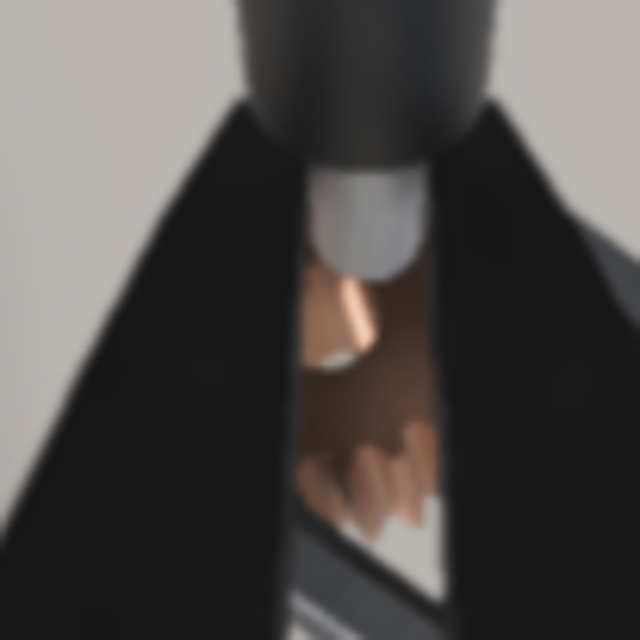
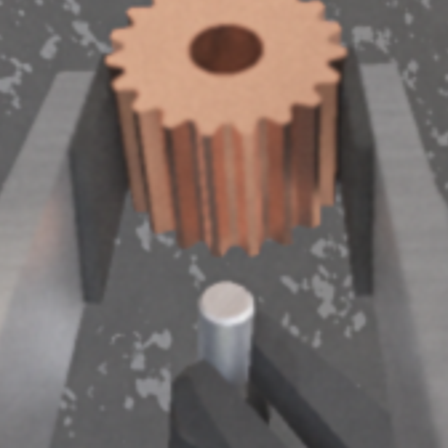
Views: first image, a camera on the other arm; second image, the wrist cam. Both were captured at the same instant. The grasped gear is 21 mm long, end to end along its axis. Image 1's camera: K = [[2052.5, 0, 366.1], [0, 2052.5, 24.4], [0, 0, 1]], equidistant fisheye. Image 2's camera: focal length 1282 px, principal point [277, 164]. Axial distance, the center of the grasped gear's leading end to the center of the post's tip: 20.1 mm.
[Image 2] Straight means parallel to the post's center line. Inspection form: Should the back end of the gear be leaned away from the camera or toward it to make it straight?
The back end should be leaned 4° away from the camera.
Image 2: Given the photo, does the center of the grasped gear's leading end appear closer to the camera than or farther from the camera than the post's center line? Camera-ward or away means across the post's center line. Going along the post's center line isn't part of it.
Farther
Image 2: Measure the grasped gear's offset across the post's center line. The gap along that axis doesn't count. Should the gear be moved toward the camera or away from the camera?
toward the camera
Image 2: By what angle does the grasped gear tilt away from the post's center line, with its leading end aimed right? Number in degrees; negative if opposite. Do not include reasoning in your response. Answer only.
+5
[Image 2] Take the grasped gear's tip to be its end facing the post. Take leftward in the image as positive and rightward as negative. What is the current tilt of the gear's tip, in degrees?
-5°
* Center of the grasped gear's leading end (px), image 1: [323, 315]
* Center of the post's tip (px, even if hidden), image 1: [366, 235]
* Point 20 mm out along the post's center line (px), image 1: [366, 340]
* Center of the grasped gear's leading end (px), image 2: [234, 172]
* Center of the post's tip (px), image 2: [226, 300]
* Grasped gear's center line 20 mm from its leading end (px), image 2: [226, 57]
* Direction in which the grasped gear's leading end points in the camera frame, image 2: [0.02, 0.67, 0.74]
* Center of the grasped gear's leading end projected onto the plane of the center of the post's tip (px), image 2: [227, 277]
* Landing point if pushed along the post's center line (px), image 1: [317, 207]
